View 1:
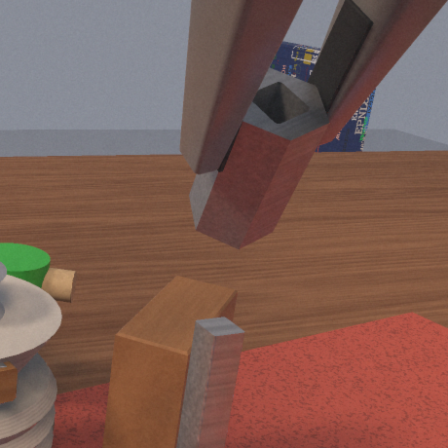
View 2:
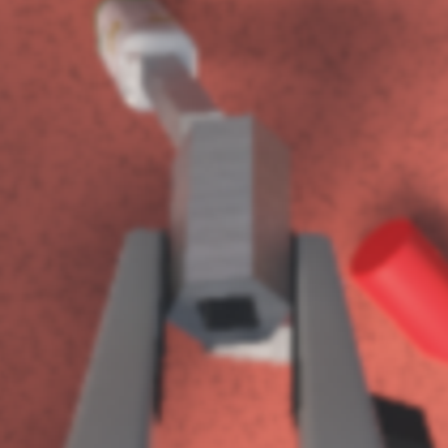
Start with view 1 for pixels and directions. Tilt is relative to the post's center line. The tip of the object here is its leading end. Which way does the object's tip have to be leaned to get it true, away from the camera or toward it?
Toward
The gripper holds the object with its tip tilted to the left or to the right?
The tip is tilted to the left.
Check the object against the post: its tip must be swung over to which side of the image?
Right
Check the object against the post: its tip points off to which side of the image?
Left
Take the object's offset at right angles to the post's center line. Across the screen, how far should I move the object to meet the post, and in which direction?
1.3 mm to the right
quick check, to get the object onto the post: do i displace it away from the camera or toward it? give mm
toward the camera, 2.4 mm
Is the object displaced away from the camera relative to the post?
Yes
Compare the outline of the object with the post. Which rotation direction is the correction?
Clockwise
